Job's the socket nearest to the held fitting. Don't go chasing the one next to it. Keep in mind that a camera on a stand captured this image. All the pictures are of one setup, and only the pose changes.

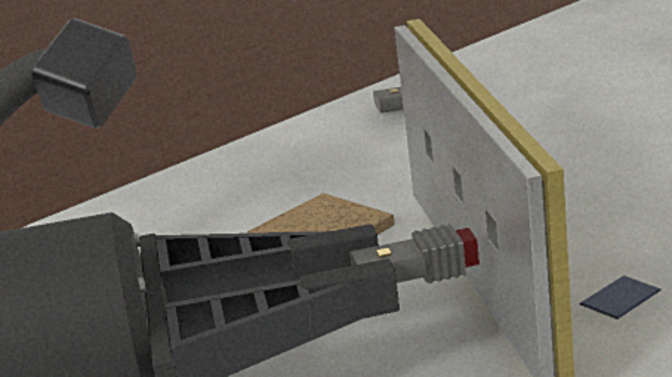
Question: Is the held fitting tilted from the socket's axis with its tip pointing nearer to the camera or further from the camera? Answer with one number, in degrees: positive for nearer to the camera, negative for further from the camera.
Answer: 0
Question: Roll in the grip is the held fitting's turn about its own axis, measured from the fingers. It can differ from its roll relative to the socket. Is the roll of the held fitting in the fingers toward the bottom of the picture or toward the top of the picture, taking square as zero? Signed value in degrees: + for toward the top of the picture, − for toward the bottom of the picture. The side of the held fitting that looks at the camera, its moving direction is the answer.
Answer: 0
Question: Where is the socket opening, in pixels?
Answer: [492, 231]
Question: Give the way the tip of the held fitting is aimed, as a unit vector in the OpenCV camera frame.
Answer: [0.93, -0.20, 0.32]
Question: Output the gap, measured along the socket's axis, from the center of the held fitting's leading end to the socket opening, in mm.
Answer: 7 mm

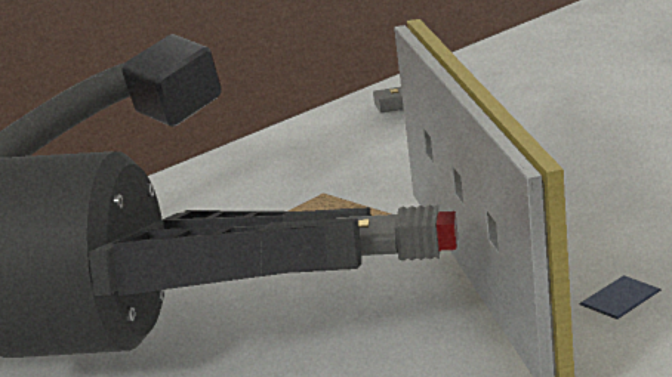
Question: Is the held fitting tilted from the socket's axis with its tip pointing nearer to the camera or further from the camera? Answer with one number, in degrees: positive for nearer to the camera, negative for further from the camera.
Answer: 17
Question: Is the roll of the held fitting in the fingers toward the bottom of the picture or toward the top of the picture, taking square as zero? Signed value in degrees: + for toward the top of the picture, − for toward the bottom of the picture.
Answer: -19
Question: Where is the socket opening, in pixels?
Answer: [492, 231]
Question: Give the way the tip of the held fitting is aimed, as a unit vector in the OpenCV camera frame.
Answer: [1.00, -0.06, 0.03]
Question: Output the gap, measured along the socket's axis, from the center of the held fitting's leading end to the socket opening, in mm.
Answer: 13 mm

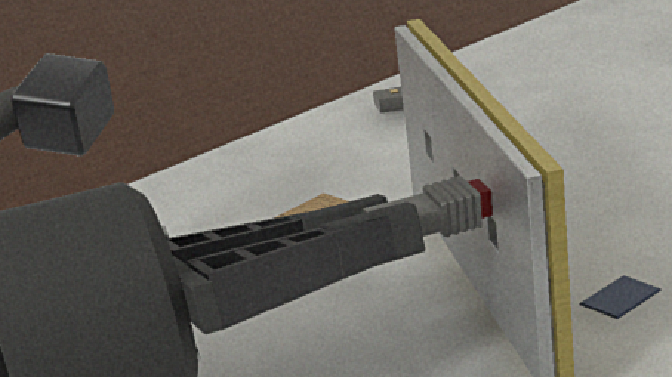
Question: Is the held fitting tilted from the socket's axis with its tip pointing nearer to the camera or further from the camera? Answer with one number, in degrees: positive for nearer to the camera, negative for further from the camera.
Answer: -8
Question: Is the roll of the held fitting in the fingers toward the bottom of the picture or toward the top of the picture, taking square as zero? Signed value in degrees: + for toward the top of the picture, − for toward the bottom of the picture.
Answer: -19
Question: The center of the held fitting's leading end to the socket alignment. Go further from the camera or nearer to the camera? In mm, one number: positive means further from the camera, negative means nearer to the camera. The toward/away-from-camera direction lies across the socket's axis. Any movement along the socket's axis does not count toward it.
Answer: 6
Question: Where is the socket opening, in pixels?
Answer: [492, 231]
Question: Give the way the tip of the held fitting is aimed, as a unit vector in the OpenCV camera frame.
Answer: [0.86, -0.26, 0.44]
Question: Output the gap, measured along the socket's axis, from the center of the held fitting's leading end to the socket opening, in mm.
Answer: 1 mm

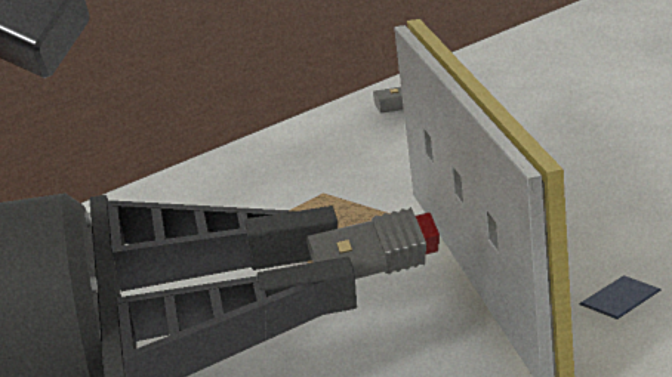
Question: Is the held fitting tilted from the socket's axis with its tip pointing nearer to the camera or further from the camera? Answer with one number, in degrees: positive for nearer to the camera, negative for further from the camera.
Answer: -1
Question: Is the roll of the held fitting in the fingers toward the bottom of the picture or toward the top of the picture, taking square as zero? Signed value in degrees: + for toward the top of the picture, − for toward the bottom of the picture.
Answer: -17
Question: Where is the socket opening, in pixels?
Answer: [492, 231]
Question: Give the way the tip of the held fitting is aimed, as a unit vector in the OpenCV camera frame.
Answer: [0.91, -0.24, 0.34]
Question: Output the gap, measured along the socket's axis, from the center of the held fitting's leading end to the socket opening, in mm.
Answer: 21 mm

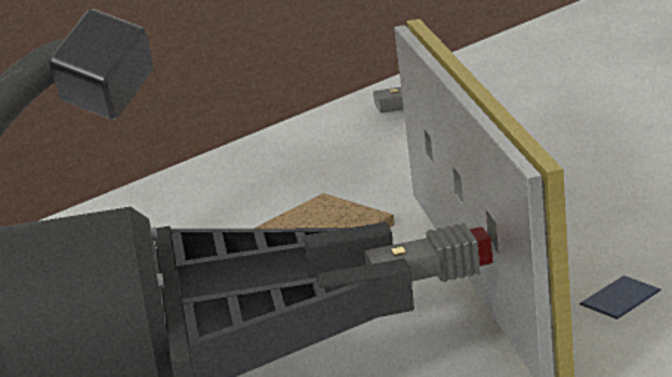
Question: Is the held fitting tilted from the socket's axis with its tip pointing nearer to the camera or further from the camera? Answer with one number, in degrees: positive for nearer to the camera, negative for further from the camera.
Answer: 0
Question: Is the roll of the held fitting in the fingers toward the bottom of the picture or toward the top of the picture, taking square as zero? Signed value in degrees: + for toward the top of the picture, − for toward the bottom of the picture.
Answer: 2
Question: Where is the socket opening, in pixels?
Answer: [492, 231]
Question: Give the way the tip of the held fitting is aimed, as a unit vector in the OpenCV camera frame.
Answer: [0.93, -0.20, 0.32]
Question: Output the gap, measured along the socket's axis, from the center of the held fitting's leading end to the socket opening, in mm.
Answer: 2 mm

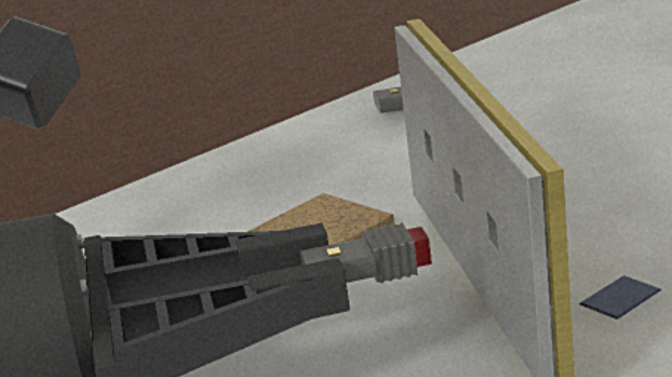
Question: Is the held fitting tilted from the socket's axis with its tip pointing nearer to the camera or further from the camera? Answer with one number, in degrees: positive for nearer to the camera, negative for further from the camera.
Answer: 0
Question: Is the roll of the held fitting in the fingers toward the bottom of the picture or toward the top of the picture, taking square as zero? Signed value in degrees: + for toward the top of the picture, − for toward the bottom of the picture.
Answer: 0
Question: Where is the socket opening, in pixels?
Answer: [492, 231]
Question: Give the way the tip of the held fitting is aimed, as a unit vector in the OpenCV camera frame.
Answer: [0.93, -0.20, 0.32]
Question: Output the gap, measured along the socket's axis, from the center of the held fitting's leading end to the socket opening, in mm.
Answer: 24 mm
